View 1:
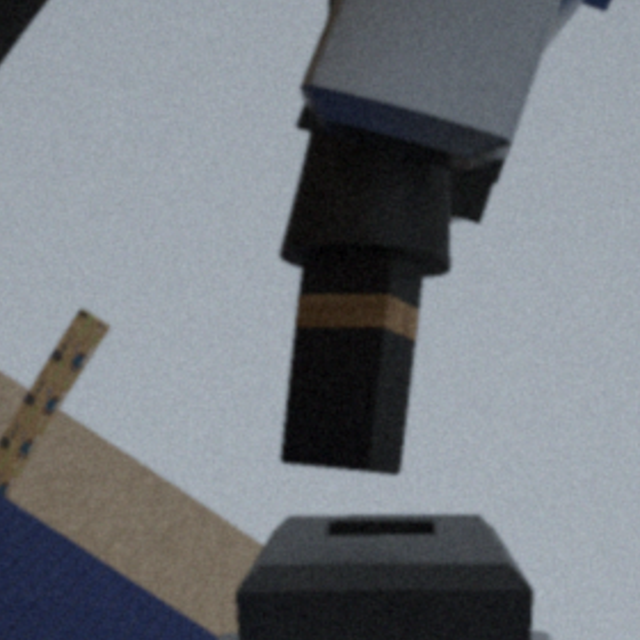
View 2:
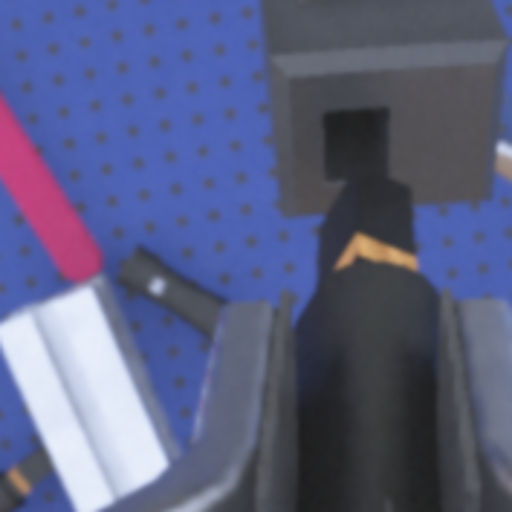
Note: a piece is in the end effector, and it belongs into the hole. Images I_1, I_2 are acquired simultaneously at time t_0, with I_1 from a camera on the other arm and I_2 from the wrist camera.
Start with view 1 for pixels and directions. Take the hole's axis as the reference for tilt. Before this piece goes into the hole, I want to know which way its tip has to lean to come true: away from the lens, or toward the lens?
Away from the lens
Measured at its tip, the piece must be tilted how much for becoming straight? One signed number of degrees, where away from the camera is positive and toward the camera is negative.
+7°
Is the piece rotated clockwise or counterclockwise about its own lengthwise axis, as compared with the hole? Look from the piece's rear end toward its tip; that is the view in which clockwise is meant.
clockwise
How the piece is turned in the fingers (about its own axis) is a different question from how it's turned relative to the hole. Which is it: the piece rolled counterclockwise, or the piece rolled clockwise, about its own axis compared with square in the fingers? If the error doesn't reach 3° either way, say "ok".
clockwise
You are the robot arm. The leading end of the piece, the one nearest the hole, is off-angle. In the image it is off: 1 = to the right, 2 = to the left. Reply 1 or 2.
2
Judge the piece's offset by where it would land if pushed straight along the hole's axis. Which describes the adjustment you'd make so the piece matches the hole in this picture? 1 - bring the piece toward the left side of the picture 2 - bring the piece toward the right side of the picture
2
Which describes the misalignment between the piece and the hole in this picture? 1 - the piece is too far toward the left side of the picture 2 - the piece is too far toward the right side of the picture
1
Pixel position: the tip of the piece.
(340, 469)
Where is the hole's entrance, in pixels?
(381, 527)
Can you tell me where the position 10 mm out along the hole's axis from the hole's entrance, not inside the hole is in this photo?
(379, 407)
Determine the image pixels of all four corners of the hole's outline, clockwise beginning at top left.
(329, 521), (432, 520), (436, 534), (325, 535)
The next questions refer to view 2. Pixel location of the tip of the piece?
(364, 205)
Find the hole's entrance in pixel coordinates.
(357, 146)
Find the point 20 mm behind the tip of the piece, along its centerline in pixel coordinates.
(365, 347)
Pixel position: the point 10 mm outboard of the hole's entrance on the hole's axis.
(371, 215)
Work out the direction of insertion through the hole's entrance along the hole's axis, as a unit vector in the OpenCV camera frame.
[-0.13, -0.80, 0.59]
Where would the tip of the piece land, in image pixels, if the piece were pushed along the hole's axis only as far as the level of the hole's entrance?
(357, 172)
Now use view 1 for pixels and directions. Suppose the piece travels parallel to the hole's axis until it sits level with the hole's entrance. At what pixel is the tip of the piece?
(341, 527)
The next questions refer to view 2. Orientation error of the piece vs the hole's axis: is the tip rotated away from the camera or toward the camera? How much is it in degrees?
8° away
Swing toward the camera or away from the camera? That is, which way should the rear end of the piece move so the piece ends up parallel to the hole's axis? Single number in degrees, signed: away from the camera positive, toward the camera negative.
8
